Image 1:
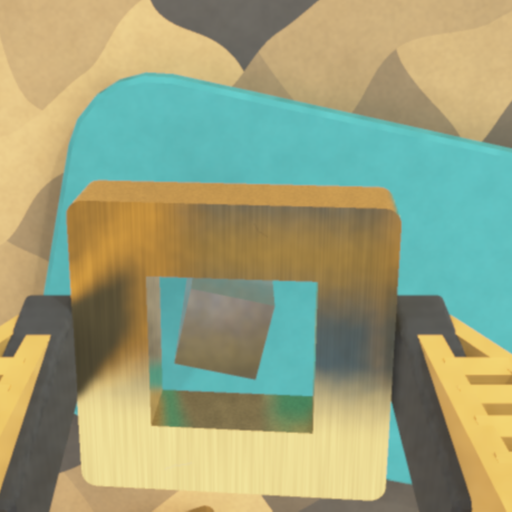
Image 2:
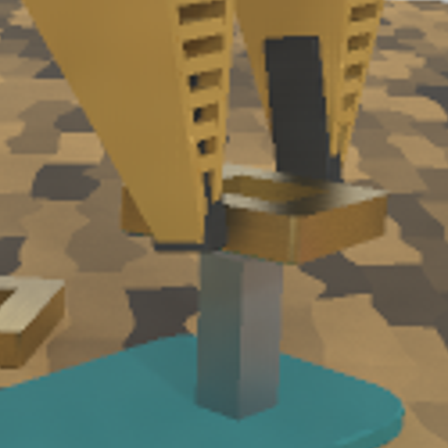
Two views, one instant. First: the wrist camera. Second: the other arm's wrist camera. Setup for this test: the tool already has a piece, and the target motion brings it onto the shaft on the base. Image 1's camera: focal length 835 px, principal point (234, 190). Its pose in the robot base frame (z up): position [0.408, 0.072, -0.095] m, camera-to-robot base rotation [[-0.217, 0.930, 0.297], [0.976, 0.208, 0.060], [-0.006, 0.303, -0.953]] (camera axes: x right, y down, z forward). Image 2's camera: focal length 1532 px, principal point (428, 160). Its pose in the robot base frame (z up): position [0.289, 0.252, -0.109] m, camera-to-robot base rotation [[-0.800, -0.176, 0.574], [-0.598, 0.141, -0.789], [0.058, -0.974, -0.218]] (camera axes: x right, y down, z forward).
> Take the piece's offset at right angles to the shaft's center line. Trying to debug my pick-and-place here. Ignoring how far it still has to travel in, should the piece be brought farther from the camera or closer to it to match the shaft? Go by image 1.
Farther

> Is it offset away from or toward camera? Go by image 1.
Toward

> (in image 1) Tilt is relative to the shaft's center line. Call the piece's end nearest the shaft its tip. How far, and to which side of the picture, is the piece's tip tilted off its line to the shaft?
4° to the right

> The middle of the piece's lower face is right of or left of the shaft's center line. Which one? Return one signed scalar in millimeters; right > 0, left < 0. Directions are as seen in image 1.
1.4

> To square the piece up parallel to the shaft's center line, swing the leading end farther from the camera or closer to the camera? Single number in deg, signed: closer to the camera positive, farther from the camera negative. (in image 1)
1

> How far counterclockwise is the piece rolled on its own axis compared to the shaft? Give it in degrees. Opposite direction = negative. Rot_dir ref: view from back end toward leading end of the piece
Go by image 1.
13

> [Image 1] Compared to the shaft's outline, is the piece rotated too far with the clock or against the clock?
against

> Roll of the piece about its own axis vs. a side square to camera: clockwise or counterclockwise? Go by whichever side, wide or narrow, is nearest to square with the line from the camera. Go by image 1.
Counterclockwise
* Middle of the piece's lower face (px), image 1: (237, 324)
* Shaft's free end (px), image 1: (223, 335)
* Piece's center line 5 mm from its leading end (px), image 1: (233, 346)
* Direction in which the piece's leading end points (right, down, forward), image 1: [0.08, -0.29, 0.95]
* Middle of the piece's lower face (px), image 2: (255, 232)
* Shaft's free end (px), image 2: (242, 250)
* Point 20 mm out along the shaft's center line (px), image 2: (246, 128)
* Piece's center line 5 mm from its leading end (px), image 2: (258, 201)
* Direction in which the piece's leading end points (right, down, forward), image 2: [-0.10, 0.98, 0.15]
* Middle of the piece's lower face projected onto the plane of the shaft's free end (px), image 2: (255, 256)
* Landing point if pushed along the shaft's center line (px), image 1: (237, 308)

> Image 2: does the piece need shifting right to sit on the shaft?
no
